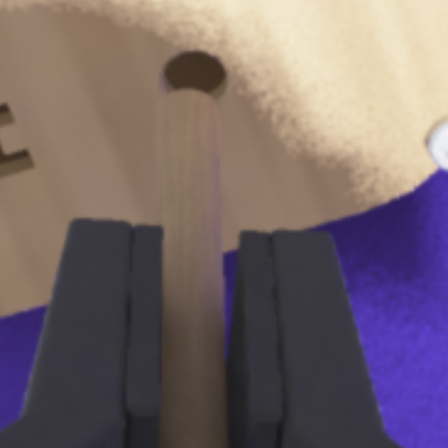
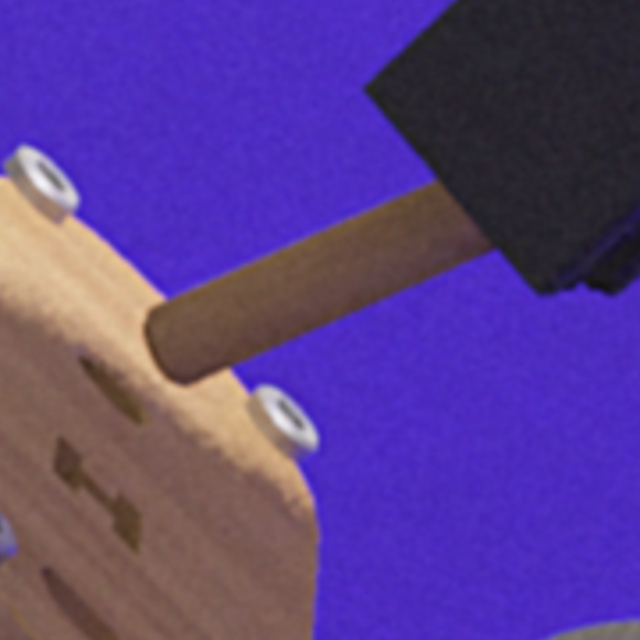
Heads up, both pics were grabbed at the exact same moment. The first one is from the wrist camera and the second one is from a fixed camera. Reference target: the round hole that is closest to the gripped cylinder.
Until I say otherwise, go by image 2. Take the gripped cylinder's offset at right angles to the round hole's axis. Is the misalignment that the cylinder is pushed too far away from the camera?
No

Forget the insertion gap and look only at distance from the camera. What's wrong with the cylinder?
Too close to the camera.

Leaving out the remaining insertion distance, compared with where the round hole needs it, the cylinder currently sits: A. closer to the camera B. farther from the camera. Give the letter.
A

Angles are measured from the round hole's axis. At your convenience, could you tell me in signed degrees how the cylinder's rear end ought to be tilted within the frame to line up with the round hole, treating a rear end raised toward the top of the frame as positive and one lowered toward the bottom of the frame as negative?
+17.6°
